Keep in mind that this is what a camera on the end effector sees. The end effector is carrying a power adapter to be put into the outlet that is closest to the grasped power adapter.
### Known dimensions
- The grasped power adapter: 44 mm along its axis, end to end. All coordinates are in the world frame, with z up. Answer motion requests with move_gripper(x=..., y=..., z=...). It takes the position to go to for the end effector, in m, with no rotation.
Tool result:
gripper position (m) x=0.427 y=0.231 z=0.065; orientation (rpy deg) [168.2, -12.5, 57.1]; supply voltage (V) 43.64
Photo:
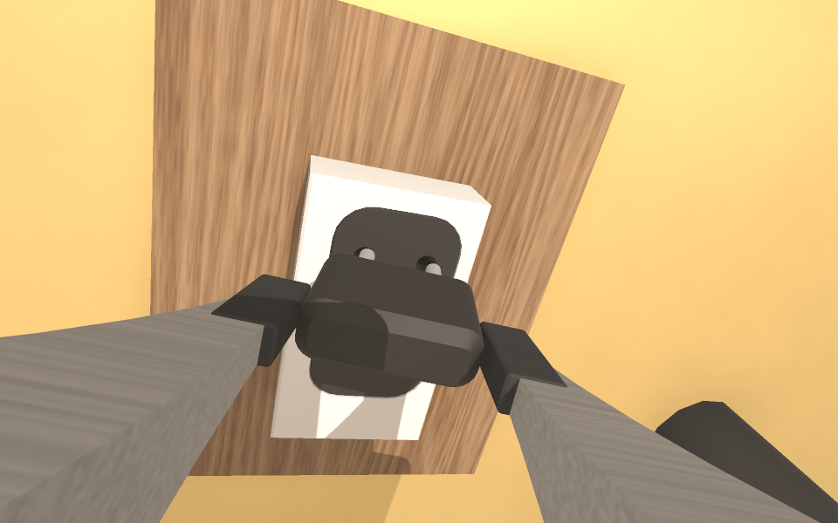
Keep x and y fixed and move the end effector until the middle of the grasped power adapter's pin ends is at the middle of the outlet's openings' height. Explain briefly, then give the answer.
Now at x=0.427 y=0.231 z=0.065
Move by x=0.000 y=0.000 z=-0.006
x: 0.427 + 0.000 = 0.427
y: 0.231 + 0.000 = 0.231
z: 0.065 - 0.006 = 0.059
So: move_gripper(x=0.427, y=0.231, z=0.059)

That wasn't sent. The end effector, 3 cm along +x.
move_gripper(x=0.457, y=0.231, z=0.065)
